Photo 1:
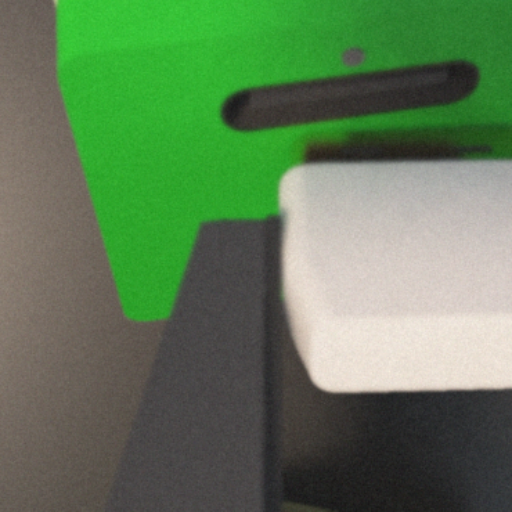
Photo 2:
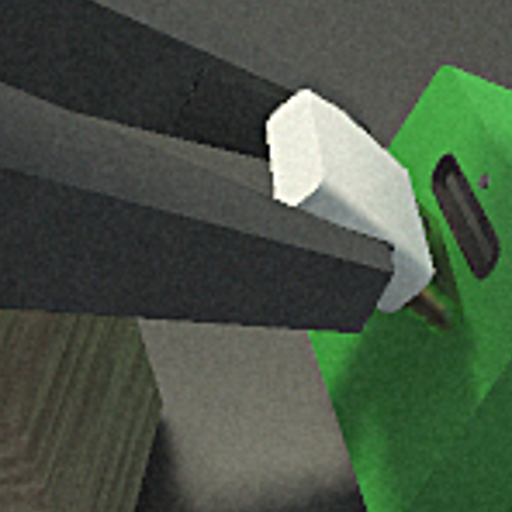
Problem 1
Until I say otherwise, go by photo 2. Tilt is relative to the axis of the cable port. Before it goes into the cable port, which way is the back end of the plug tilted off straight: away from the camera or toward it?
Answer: The back end is tilted 3° toward the camera.

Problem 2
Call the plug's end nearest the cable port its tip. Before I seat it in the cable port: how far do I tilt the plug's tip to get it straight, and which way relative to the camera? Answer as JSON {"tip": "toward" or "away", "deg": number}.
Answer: {"tip": "toward", "deg": 3}

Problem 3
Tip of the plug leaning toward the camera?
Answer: No

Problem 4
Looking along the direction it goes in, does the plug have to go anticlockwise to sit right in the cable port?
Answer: Yes

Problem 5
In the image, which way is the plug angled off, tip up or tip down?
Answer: Tip down

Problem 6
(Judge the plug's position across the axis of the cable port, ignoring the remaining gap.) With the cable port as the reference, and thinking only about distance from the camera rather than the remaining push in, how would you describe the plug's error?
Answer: Closer to the camera than the target

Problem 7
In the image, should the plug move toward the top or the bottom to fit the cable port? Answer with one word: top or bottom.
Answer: top

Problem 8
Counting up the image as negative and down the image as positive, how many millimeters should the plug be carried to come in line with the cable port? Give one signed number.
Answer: -8.3 mm
